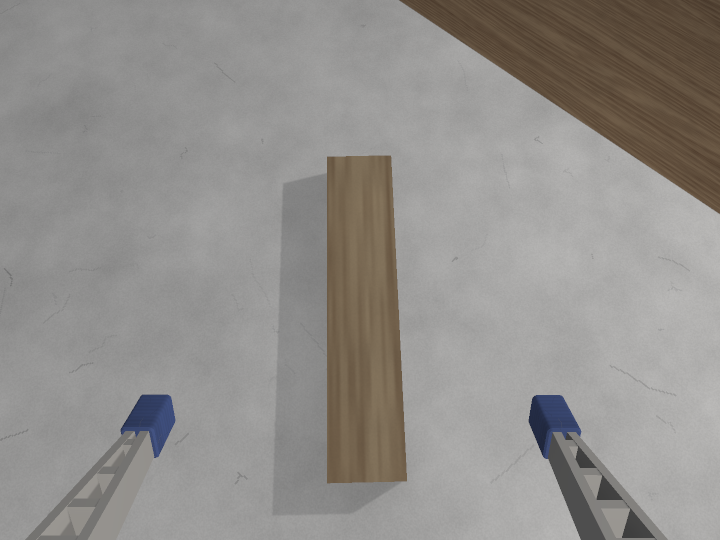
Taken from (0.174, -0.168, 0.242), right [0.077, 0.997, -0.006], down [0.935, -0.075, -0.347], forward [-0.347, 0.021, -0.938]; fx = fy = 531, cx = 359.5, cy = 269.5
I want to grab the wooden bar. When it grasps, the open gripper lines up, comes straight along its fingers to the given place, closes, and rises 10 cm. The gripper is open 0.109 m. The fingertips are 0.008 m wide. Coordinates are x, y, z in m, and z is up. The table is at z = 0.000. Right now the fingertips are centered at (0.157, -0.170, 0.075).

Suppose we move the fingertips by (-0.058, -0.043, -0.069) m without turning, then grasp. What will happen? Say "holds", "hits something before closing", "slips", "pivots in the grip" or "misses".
hits something before closing

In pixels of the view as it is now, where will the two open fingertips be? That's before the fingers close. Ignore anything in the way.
(136, 302) and (371, 302)

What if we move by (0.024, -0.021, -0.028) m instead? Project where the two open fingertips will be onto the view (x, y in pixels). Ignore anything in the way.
(137, 493) and (457, 494)

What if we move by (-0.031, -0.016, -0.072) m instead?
(195, 356) and (435, 356)
